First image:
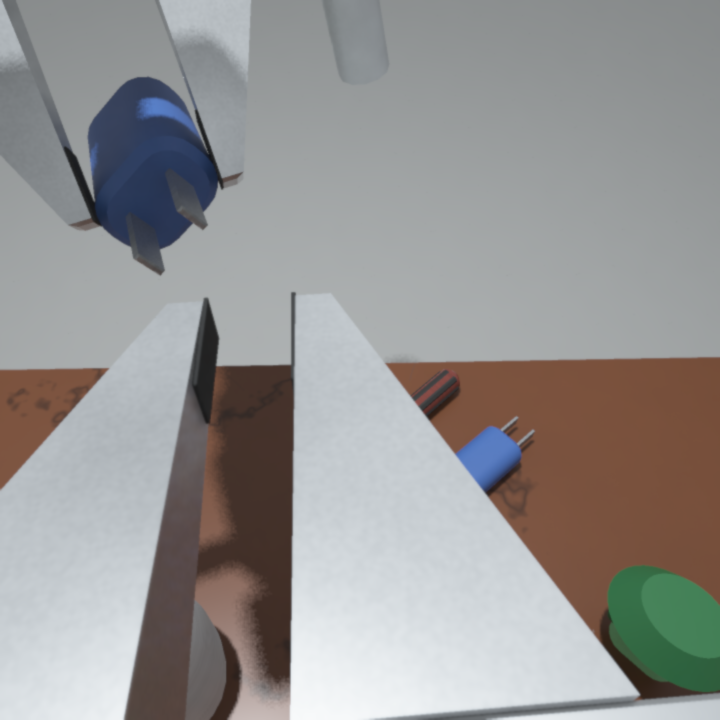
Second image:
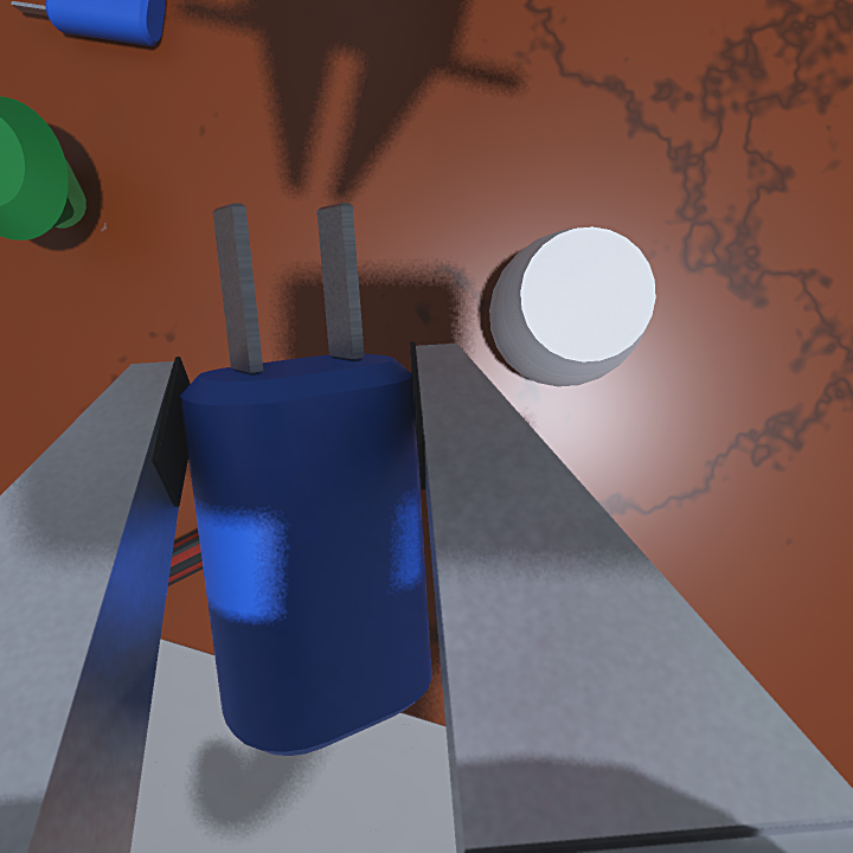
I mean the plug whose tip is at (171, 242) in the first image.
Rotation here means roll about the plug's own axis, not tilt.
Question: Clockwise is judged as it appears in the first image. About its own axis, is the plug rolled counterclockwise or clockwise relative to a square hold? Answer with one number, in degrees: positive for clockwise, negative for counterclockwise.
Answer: -31.4
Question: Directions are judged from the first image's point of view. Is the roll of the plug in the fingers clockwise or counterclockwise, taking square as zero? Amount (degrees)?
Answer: counterclockwise, 31.4°
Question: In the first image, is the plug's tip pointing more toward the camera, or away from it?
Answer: toward
